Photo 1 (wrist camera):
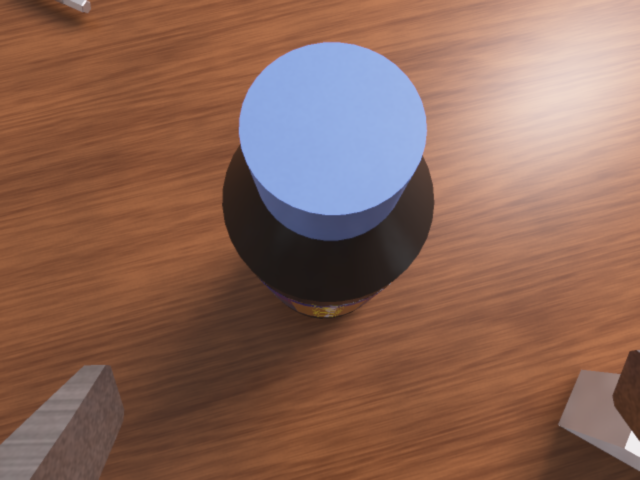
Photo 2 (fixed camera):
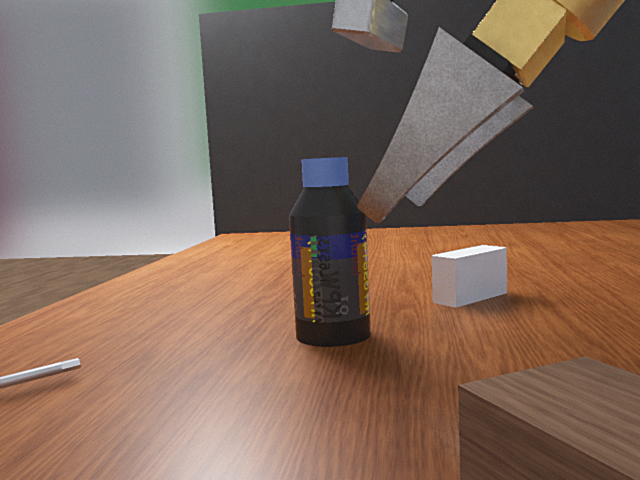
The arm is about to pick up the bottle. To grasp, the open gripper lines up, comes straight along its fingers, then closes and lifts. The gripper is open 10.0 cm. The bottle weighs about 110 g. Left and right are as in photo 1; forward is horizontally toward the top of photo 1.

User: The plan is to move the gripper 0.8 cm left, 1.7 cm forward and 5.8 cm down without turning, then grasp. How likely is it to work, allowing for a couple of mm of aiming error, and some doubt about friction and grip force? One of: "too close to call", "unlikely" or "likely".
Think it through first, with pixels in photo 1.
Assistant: Open fingertips: (174, 316) and (473, 308)
Their height above the table: 2.2 cm
Way in: clear.
The fingers overlap it by 1.1 cm from their tips.
They only catch its edge, so the first finger pushes it aside.
Answer: unlikely

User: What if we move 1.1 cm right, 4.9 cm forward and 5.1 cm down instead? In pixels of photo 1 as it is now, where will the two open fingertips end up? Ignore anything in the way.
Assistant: (233, 218) and (531, 210)

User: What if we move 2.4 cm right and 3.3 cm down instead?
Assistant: (261, 375) and (629, 364)
